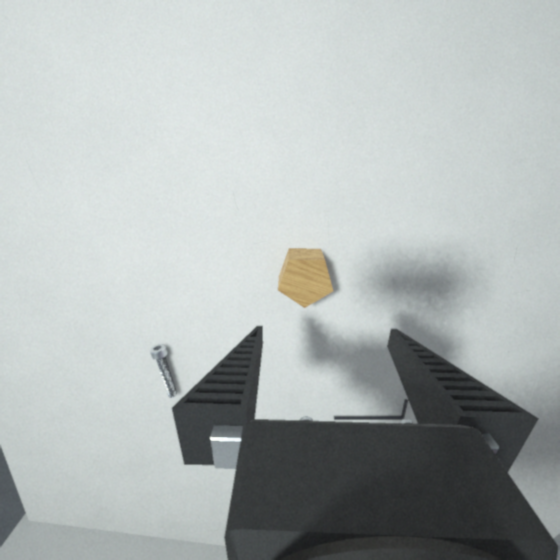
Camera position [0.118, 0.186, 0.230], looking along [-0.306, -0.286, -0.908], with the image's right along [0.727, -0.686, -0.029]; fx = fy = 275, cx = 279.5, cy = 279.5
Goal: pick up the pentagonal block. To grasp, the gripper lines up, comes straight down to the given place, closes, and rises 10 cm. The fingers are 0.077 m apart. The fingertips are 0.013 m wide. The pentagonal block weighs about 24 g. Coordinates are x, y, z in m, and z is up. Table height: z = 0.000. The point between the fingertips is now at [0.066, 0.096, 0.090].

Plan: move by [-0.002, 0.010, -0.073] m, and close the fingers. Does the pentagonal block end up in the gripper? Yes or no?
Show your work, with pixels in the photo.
Open fingertips: [259, 277] and [351, 279]
Their height above the table: 0.017 m
Way in: clear.
The fingers overlap it by 0.012 m from their tips.
Width at the pads: 0.045 m
Once gripped, the pads press on it head-on.
Weight: about 24 g
Center of mass: [304, 275], 0.002 m horizontally from the middle of where it's gripped
The pads can hold that.
Answer: Yes
